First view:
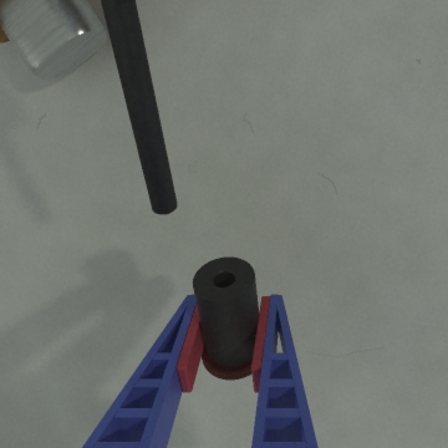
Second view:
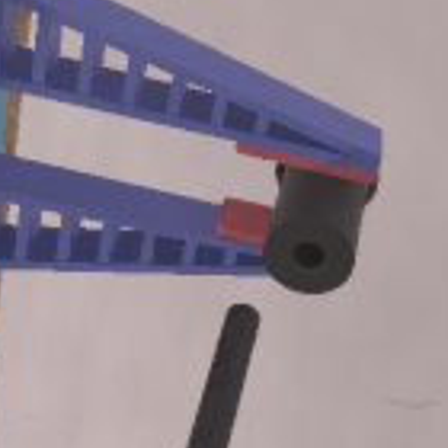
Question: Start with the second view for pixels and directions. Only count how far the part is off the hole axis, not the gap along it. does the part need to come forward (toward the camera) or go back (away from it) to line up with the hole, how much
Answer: back, 6 mm
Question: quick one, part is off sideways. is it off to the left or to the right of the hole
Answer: to the left
